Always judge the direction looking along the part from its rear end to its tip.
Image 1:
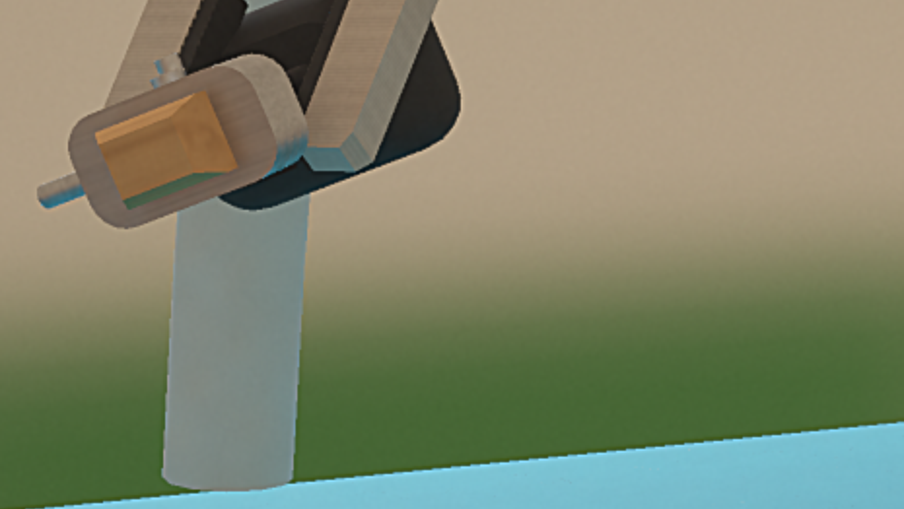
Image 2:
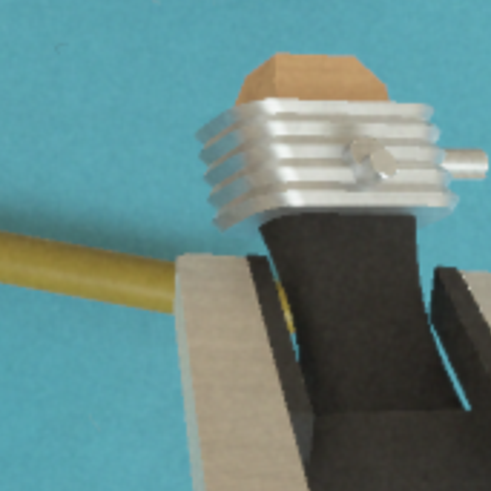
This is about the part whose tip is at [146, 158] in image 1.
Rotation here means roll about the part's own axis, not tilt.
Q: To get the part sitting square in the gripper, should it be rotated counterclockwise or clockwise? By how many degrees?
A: counterclockwise, 20°
